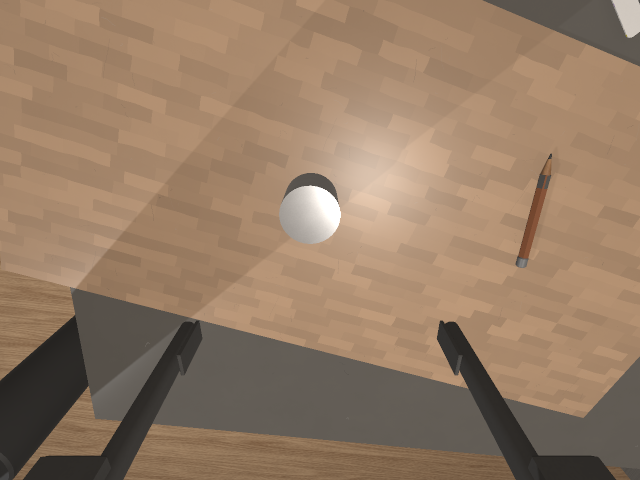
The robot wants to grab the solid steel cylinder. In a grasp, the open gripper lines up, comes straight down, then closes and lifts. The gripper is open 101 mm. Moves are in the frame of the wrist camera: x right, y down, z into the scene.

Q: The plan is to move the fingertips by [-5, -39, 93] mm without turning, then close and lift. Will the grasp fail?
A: Yes.

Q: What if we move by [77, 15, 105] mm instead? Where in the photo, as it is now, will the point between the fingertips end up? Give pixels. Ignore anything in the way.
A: [423, 310]

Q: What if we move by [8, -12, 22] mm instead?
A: [335, 292]

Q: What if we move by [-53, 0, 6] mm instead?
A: [201, 325]

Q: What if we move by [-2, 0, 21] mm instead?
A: [315, 317]
